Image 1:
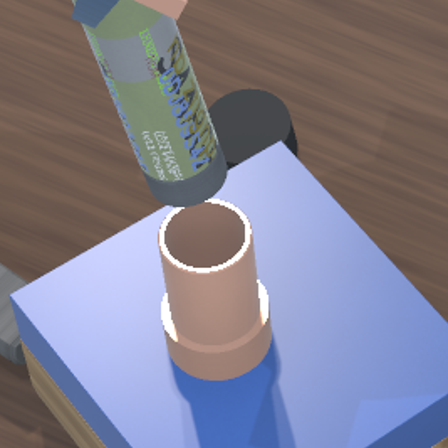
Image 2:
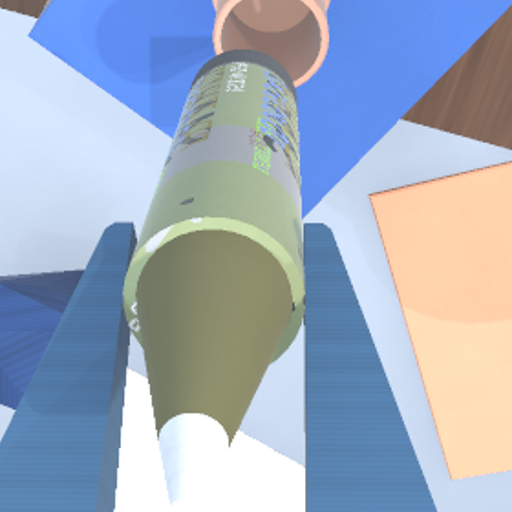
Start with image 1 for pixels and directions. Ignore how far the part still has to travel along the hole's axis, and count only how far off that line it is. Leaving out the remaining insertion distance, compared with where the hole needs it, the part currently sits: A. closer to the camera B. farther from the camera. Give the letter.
A
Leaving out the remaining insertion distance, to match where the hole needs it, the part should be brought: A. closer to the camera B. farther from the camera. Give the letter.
B
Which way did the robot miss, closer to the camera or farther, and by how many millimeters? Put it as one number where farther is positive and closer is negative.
-4 mm
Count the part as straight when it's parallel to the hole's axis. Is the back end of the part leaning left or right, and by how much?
Left, 8.4°
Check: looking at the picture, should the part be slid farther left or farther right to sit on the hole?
Farther right
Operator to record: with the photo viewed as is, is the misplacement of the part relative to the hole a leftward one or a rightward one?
Leftward
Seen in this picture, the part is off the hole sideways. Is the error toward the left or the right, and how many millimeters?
Toward the left, 2 mm
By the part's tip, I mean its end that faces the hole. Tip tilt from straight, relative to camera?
2.9° toward the camera.
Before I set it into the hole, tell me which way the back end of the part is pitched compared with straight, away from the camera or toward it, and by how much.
Away from the camera by 2.9°
